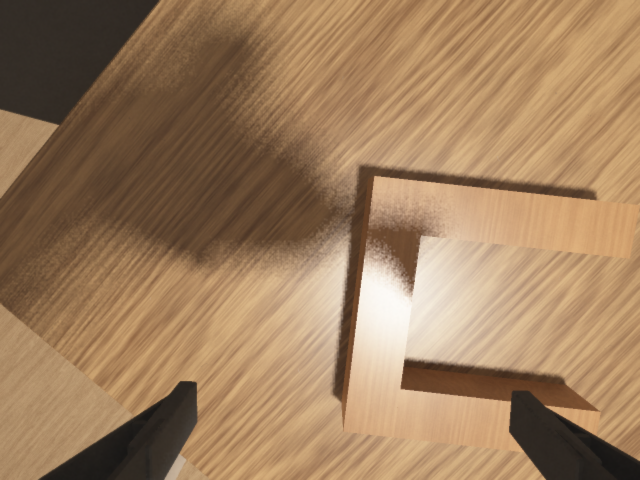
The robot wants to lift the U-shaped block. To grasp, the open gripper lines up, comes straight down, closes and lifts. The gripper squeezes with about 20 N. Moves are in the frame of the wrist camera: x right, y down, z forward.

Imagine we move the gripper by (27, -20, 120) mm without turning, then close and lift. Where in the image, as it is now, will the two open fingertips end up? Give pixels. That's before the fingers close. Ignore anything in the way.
(297, 295) and (465, 299)

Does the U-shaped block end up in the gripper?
Yes

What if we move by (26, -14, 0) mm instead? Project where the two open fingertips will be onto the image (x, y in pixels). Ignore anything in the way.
(275, 361) and (588, 370)

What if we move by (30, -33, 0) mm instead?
(288, 302) and (601, 310)

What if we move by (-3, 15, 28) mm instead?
(211, 411) and (471, 419)

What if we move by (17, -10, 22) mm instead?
(257, 355) and (526, 362)
